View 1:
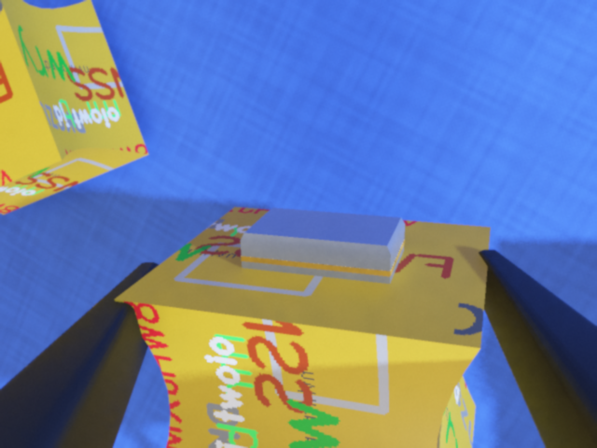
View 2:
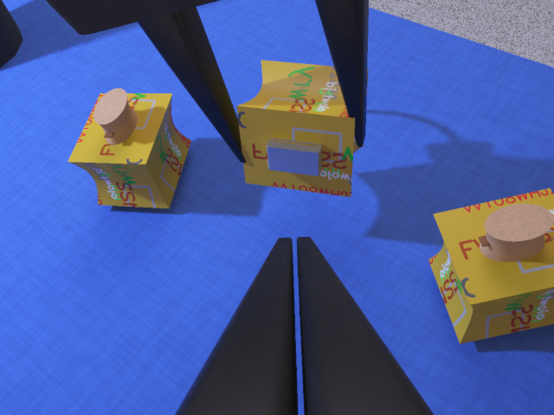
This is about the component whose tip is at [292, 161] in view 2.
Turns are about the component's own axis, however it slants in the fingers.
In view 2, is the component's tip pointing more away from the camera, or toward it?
toward
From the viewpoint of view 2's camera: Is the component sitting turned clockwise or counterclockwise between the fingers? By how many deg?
17° clockwise
